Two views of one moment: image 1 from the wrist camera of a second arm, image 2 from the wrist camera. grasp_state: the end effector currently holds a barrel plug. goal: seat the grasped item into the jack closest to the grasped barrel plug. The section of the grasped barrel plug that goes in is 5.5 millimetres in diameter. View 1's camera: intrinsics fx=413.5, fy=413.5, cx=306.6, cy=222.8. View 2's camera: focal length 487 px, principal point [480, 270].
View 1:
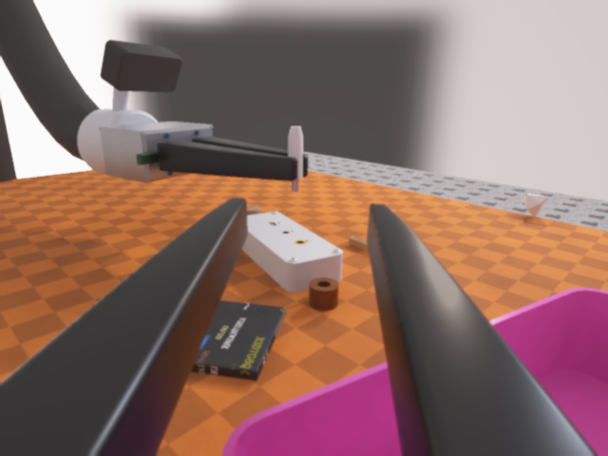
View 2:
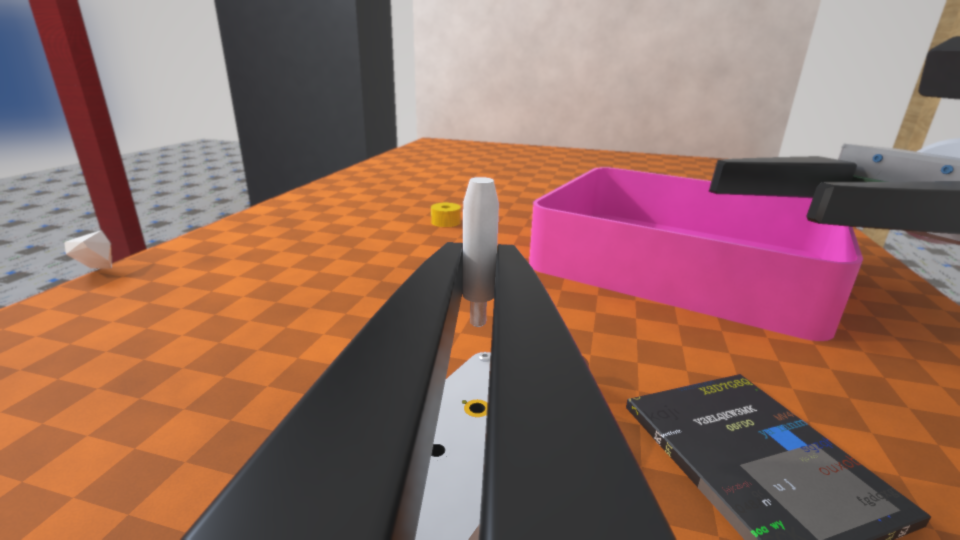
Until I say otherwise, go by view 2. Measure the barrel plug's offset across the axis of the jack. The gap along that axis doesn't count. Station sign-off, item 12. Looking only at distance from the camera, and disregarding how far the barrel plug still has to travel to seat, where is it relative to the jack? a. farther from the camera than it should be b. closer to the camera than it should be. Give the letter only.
b

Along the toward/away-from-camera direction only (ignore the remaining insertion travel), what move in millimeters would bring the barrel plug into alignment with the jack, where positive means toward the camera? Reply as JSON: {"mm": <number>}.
{"mm": -5.3}
